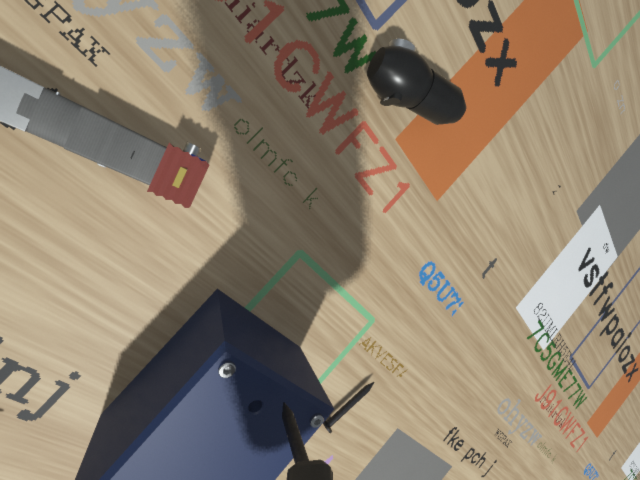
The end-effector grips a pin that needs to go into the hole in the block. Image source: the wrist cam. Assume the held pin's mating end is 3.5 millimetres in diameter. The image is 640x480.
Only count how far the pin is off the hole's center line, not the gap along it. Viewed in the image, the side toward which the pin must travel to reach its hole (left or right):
Left
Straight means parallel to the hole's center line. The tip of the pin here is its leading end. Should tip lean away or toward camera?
toward
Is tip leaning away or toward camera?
away
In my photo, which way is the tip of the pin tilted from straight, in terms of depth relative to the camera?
Away from the camera
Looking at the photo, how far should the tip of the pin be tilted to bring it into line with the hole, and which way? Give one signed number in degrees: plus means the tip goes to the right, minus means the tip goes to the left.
-1.8°
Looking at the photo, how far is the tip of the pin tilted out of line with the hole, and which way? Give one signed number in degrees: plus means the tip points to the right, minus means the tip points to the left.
1.8°
